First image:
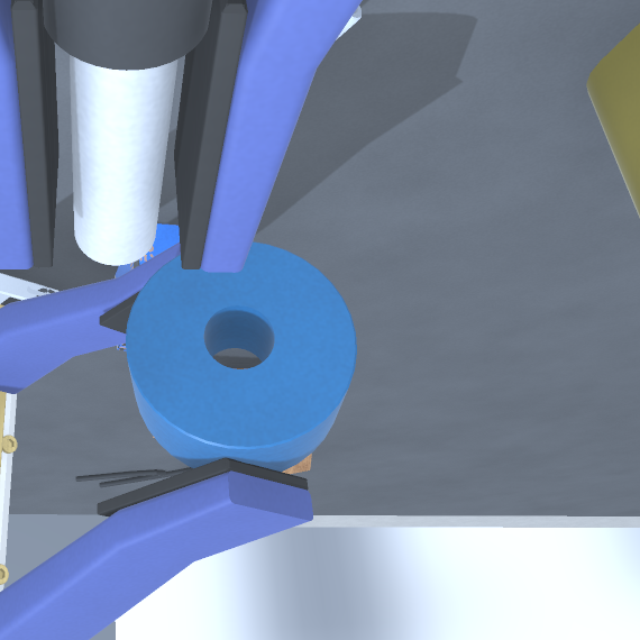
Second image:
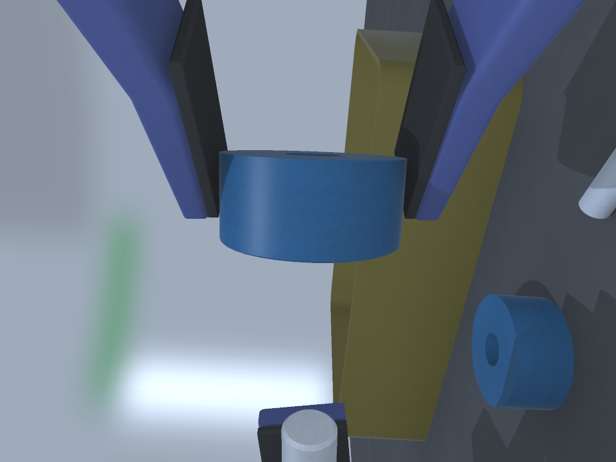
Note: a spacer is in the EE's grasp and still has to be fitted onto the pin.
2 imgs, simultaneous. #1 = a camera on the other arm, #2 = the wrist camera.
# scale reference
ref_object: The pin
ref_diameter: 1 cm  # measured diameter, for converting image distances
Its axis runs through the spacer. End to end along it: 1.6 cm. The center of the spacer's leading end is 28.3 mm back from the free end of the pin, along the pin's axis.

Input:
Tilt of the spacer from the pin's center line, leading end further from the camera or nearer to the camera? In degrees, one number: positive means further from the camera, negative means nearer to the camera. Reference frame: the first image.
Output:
-3.0
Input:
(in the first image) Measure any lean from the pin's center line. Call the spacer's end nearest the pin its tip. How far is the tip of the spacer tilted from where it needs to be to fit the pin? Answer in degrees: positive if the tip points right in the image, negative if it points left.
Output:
-6.7°
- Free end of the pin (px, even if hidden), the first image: (114, 233)
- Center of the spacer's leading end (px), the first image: (239, 336)
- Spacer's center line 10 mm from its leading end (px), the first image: (236, 362)
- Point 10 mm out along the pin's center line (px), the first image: (112, 275)
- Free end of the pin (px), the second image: (309, 426)
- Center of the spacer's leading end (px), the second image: (310, 238)
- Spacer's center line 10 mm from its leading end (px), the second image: (311, 188)
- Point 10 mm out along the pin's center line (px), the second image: (310, 379)
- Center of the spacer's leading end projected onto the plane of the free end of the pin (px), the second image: (308, 359)
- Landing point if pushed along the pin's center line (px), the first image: (275, 235)
